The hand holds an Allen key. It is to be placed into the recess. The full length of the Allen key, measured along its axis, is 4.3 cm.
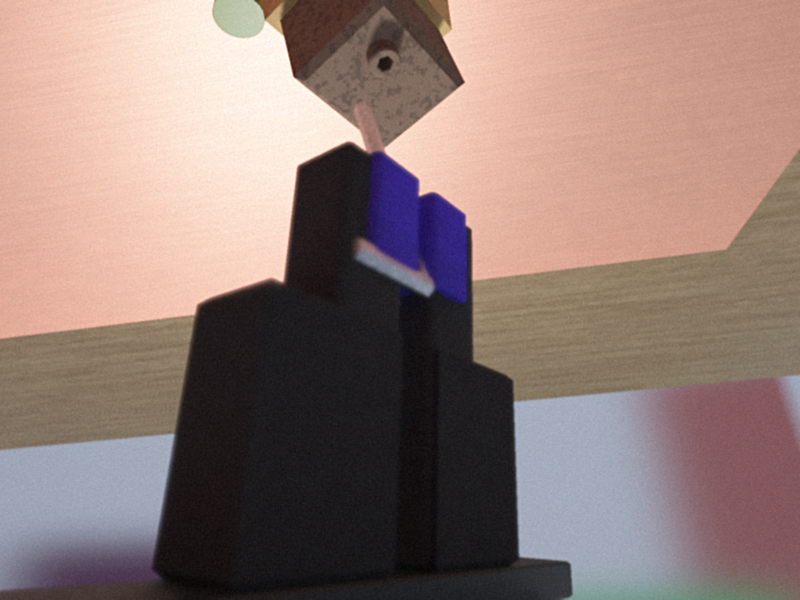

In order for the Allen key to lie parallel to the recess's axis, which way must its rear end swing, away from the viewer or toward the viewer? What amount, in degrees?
0°
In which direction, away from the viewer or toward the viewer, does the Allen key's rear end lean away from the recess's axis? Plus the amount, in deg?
0°
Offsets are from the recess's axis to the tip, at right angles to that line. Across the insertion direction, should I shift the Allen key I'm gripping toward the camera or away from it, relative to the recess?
I should shift it away from the camera.
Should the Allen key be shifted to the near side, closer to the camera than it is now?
No
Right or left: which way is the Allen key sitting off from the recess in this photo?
left
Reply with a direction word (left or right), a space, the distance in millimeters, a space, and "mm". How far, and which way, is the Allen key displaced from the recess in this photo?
left 8 mm
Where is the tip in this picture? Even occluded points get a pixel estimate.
(361, 108)
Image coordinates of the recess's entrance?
(385, 63)
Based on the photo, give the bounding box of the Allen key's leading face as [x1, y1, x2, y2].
[353, 101, 369, 115]
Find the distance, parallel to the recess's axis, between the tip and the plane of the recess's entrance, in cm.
2.7 cm
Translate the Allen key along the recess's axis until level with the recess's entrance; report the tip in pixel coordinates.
(335, 27)
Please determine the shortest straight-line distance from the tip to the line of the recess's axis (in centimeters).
1.5 cm
